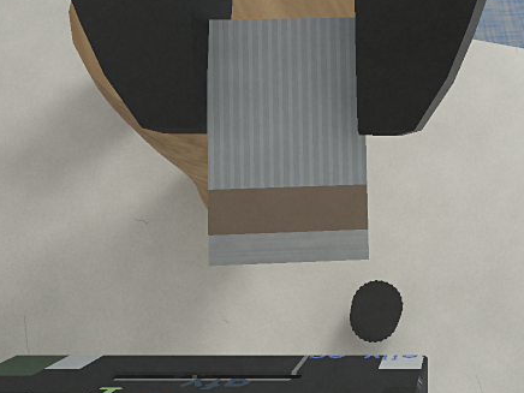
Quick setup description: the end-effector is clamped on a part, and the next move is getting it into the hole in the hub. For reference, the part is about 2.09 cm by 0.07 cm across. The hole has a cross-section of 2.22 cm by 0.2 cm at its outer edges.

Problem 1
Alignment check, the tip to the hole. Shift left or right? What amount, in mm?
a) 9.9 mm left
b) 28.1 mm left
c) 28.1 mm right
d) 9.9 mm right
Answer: a

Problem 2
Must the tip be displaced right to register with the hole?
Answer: No

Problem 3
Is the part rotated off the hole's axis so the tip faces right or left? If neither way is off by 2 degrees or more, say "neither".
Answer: neither

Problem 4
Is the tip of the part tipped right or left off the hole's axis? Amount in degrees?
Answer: 1 degree right

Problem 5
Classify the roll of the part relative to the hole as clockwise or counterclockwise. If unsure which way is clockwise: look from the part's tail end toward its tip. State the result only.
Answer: Counterclockwise

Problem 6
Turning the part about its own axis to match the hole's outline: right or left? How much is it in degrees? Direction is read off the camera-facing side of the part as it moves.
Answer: 4 degrees left

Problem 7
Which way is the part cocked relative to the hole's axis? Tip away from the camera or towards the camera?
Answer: Towards

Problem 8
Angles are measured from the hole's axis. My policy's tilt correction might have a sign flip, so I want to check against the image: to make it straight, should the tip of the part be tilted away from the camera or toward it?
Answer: The tip should be tilted away from the camera.

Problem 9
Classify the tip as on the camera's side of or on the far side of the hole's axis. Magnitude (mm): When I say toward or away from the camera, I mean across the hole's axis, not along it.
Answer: 8.3 mm to the far side

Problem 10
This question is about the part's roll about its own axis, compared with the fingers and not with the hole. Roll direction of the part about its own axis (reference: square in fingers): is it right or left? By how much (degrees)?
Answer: 6 degrees right

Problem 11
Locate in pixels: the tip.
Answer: [289, 262]

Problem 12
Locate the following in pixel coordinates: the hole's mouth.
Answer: [206, 374]

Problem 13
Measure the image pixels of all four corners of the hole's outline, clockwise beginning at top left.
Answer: [108, 377], [116, 372], [302, 372], [298, 377]

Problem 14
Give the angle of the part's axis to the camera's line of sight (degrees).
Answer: 84

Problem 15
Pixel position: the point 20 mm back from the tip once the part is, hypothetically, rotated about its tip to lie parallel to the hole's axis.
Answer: [290, 112]

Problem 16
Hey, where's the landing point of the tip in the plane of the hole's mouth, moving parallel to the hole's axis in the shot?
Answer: [288, 350]

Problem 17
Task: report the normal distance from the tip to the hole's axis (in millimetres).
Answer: 12.9
